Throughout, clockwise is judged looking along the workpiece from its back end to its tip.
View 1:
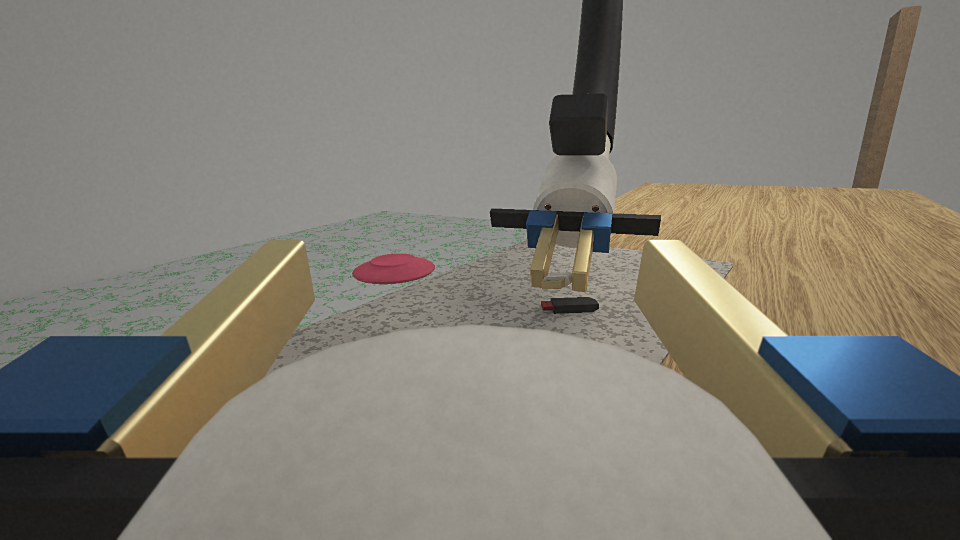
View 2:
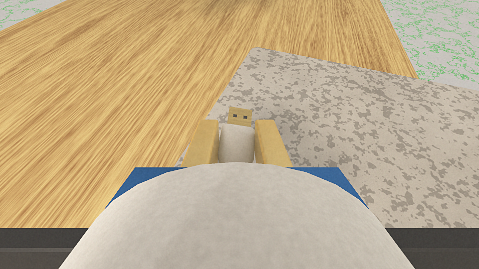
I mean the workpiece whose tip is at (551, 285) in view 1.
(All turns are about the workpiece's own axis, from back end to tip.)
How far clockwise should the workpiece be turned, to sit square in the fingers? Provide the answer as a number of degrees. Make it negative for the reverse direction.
-8
